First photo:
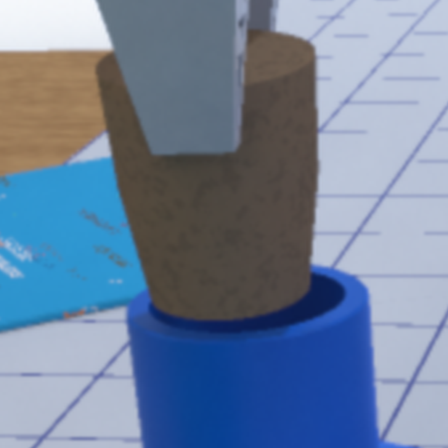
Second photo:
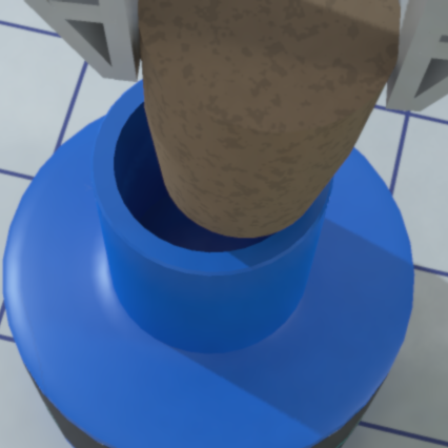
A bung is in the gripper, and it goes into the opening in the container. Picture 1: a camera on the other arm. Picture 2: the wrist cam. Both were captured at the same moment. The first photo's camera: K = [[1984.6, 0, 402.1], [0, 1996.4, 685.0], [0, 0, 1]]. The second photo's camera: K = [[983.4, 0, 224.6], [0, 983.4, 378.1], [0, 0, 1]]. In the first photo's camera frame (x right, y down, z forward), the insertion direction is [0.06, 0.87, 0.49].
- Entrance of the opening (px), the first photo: (247, 299)
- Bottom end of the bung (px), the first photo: (230, 289)
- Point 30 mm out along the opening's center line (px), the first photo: (226, 81)
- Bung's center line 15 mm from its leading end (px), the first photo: (218, 182)
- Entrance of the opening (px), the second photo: (212, 162)
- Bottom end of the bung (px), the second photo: (241, 164)
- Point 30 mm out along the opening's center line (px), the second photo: (217, 24)
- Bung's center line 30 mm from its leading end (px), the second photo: (269, 24)
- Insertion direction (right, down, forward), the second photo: [-0.03, 0.31, 0.95]
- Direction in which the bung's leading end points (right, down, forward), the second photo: [-0.09, 0.31, 0.95]
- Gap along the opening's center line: 2.9 mm
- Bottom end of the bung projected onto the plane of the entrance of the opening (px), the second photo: (240, 175)
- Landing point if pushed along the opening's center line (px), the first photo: (232, 309)
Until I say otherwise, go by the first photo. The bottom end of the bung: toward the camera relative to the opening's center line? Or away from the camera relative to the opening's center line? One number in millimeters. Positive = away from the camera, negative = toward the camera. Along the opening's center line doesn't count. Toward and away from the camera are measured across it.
-3.8
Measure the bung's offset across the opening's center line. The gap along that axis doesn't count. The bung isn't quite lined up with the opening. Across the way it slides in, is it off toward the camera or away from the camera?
toward
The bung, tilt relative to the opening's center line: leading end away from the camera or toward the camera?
Away
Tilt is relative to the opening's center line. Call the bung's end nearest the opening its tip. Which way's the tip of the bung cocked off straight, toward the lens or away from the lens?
Away
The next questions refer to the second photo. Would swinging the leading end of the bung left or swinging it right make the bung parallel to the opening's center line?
Right
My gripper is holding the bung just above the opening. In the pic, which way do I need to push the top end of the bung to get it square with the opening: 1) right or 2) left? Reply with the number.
2
